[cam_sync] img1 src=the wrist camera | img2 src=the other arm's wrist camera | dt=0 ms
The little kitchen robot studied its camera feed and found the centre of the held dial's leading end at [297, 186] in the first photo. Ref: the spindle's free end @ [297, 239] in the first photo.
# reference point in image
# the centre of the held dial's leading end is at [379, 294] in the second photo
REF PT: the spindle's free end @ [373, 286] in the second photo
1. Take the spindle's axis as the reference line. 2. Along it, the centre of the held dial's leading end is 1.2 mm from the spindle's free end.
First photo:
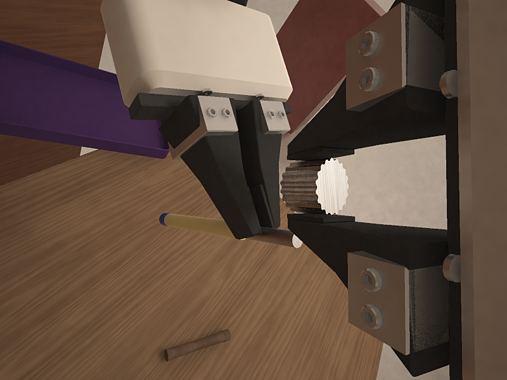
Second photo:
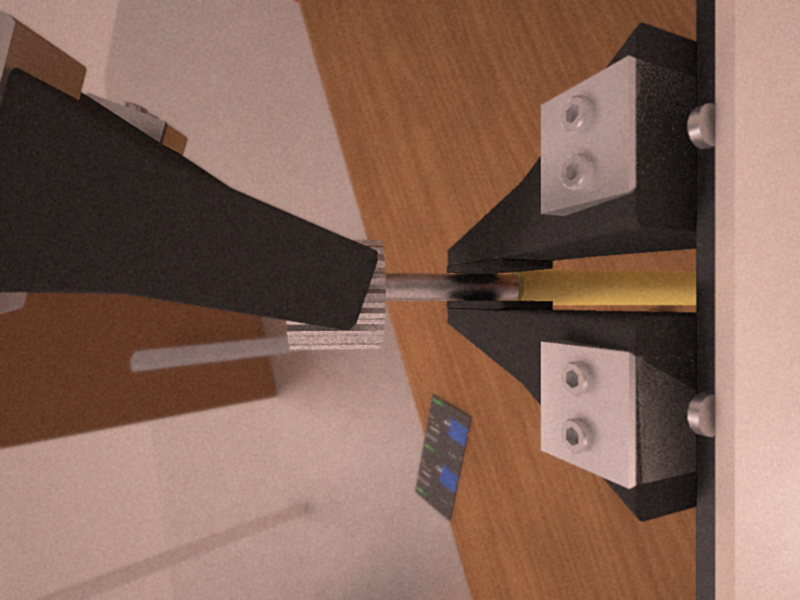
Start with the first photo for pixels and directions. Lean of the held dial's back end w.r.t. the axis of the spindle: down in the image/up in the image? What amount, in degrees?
Down, 1°
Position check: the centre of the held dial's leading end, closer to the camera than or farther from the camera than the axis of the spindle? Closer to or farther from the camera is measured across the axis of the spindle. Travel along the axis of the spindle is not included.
Closer
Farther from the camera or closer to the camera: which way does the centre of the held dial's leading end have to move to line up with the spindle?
Farther
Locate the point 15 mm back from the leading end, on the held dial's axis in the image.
[326, 186]
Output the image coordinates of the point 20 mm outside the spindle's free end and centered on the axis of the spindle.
[336, 245]
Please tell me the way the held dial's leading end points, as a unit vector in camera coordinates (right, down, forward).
[-0.66, -0.01, 0.75]
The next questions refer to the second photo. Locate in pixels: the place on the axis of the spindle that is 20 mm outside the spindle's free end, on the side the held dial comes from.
[295, 286]
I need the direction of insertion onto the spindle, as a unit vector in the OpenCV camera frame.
[0.99, 0.00, 0.16]
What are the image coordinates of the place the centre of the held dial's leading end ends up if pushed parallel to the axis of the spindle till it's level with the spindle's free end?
[385, 294]
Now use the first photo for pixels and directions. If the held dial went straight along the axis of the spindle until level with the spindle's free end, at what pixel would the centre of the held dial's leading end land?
[295, 186]
